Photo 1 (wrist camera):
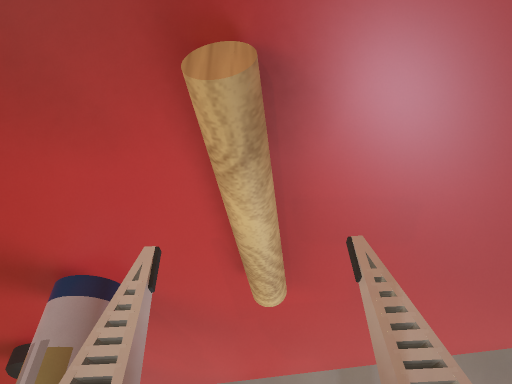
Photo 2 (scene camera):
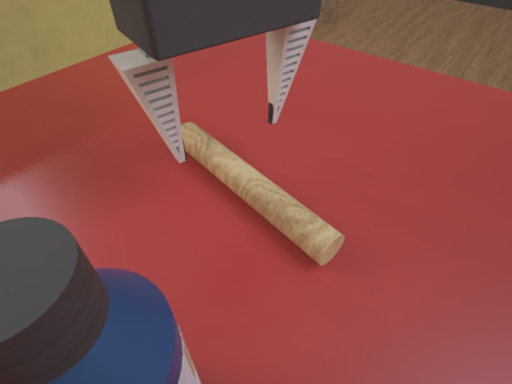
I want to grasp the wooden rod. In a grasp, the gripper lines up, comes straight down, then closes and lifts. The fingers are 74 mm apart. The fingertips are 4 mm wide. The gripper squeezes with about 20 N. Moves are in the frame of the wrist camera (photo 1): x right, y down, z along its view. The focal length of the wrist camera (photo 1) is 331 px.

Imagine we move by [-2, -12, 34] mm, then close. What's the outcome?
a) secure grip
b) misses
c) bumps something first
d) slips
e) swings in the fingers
a

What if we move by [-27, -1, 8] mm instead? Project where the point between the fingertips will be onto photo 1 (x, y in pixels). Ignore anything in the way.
[188, 239]
